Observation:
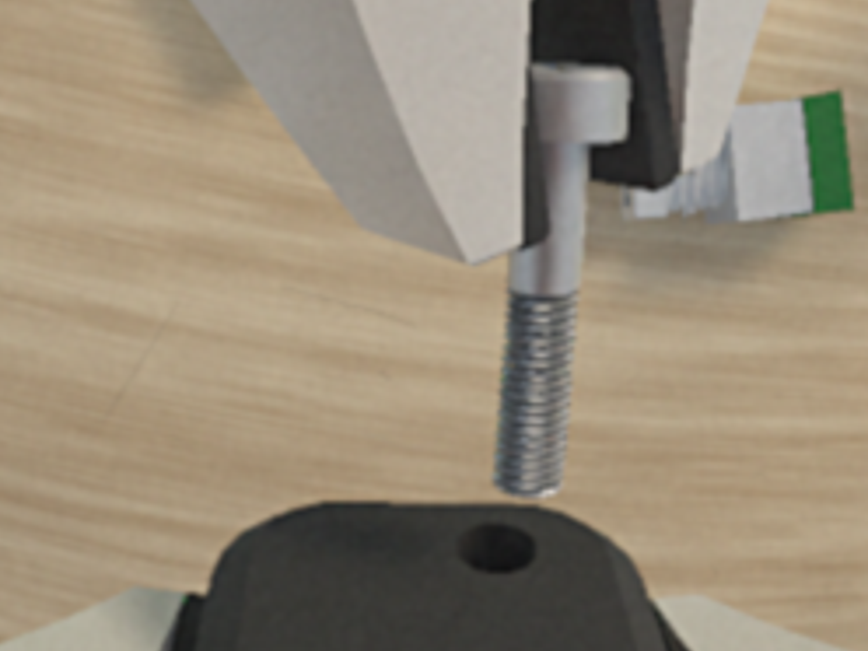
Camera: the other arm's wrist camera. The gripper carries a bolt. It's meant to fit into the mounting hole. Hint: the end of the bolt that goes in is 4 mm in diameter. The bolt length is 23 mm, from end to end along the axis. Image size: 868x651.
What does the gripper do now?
Tilt the bolt's rear end 2 degrees right and 13 degrees to the near side, pivoting on its tip. Move the bolt 1 mm left. Then push it straight in.
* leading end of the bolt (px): (527, 484)
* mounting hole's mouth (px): (496, 548)
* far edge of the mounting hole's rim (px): (500, 523)
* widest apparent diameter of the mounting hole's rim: 83 px
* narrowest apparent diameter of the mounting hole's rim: 51 px
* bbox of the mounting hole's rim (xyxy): [455, 523, 537, 574]
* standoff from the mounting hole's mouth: 5 mm
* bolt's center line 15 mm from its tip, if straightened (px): (556, 246)
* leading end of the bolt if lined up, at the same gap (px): (505, 479)
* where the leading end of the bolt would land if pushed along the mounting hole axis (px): (516, 553)
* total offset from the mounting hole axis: 1 mm
